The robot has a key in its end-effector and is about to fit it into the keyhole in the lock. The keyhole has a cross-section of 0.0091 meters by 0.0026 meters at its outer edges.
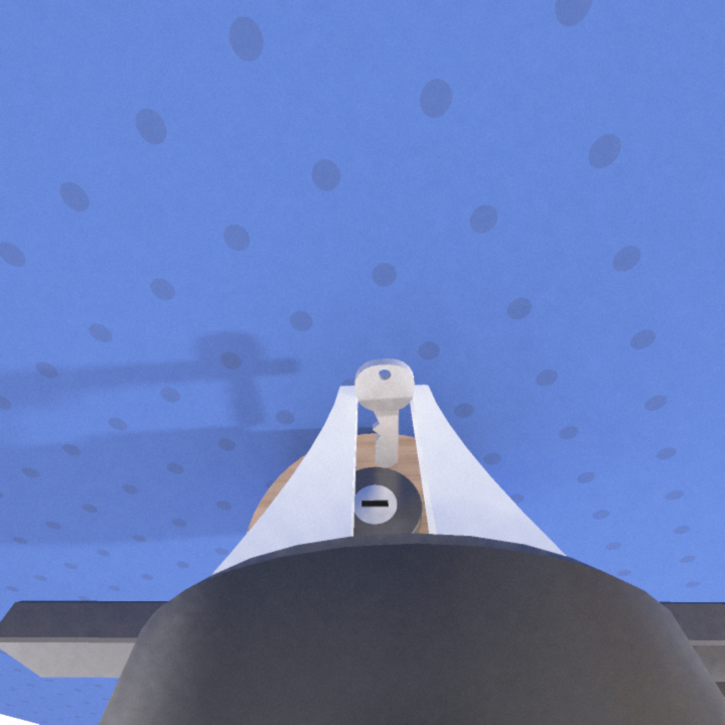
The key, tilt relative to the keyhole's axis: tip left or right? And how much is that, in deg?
1° left
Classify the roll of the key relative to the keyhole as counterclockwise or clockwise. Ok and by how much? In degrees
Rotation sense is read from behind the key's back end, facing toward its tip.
1° counterclockwise
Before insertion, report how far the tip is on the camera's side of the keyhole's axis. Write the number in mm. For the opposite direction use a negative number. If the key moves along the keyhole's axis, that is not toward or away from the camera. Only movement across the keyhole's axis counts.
-15.9
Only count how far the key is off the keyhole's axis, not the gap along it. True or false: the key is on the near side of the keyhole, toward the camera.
False
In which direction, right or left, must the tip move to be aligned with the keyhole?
Left
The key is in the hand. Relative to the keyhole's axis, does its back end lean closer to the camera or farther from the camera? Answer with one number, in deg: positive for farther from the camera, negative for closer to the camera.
0
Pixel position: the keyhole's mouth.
(374, 503)
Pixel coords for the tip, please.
(385, 465)
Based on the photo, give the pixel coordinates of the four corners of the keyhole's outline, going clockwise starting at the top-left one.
(361, 500), (388, 500), (388, 506), (361, 507)
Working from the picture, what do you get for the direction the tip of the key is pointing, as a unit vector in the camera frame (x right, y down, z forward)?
[0.05, 0.83, 0.56]
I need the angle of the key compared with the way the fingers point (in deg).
89
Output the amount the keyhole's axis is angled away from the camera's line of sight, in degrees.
35
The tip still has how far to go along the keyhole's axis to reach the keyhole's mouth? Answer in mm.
0.2 mm
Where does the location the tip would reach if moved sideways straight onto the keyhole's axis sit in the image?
(374, 503)
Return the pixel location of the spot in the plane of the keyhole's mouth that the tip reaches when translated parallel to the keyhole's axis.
(385, 465)
